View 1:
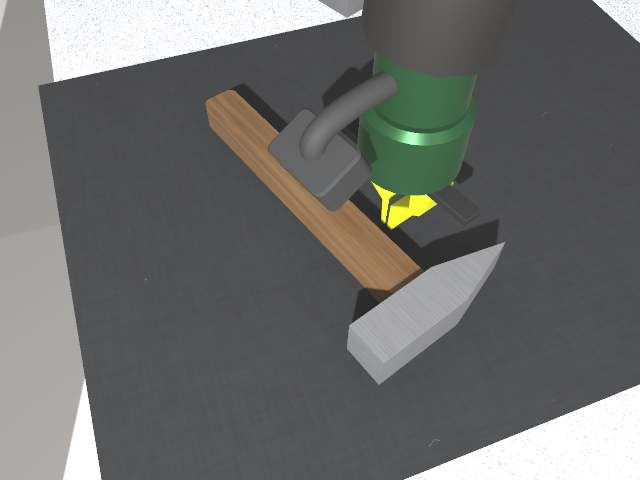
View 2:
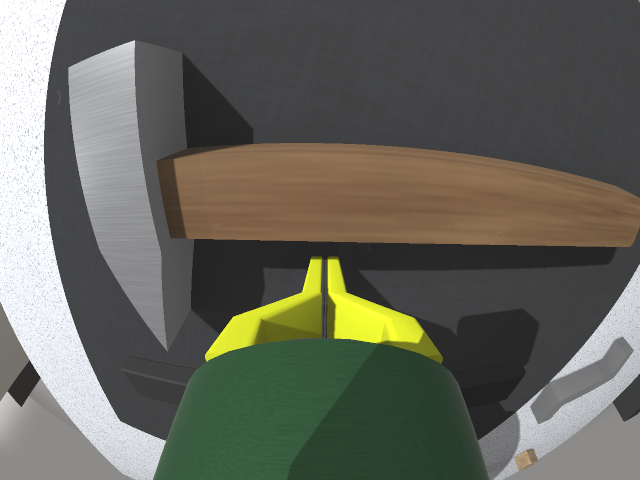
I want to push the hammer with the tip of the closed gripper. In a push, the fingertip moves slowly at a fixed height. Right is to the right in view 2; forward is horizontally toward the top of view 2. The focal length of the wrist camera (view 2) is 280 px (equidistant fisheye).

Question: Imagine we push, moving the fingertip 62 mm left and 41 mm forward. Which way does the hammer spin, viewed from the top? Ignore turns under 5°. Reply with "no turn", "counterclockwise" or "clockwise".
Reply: no turn

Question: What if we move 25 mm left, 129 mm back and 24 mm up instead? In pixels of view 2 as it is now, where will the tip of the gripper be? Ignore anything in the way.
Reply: (284, 451)

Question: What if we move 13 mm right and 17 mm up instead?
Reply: (361, 307)
